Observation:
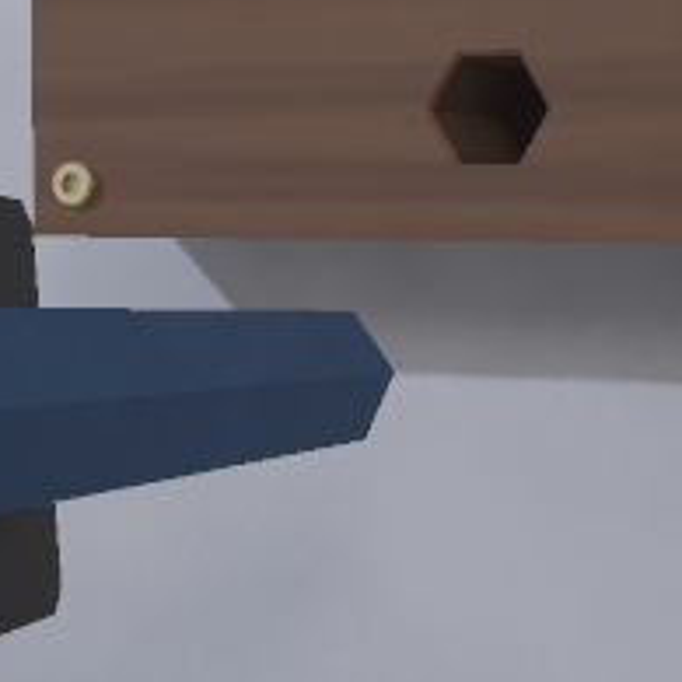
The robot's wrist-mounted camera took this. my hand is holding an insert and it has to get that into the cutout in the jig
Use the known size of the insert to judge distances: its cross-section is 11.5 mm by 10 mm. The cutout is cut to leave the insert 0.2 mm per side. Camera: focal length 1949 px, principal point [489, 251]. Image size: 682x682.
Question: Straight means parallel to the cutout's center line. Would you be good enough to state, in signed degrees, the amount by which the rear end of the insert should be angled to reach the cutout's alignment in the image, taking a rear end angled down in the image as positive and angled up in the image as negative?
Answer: +3.1°

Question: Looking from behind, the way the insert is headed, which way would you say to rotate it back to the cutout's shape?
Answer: Clockwise.

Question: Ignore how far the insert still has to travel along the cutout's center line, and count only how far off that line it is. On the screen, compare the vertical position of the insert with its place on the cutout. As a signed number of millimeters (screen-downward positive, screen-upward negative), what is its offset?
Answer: +23 mm

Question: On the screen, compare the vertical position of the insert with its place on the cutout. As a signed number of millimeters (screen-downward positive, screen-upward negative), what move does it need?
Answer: -23 mm

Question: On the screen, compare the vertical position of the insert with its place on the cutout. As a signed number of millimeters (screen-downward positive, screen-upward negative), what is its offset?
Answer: +23 mm

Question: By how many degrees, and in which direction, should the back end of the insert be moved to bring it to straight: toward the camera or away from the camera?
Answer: 5.4°, away from the camera

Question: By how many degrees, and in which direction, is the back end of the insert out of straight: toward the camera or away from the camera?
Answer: 5.4°, toward the camera

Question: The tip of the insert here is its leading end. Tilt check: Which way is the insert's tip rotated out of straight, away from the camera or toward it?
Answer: The tip is rotated 5.4° away from the camera.
